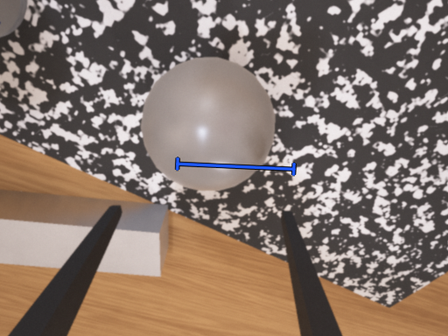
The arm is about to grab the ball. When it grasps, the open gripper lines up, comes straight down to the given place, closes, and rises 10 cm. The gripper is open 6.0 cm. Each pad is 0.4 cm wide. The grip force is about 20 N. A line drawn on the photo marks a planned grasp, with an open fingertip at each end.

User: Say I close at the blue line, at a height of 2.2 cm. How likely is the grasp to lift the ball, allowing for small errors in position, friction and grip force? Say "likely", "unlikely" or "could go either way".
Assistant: unlikely
